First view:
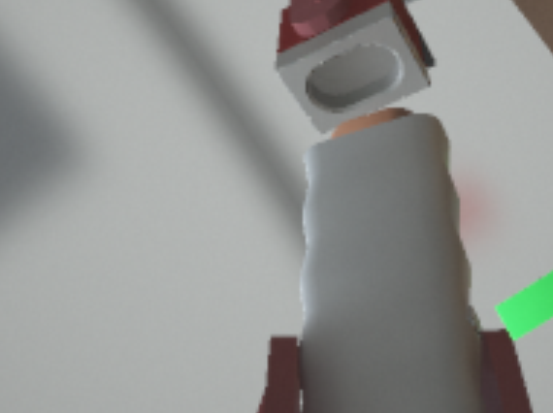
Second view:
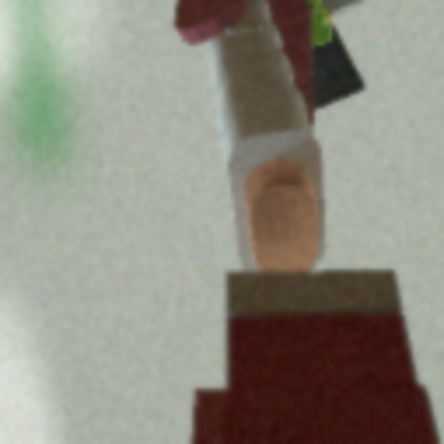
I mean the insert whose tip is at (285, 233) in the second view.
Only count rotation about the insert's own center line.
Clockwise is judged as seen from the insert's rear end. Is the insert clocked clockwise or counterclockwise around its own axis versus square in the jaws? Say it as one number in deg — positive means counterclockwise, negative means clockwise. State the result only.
23

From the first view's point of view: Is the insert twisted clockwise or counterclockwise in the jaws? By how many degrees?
23° counterclockwise
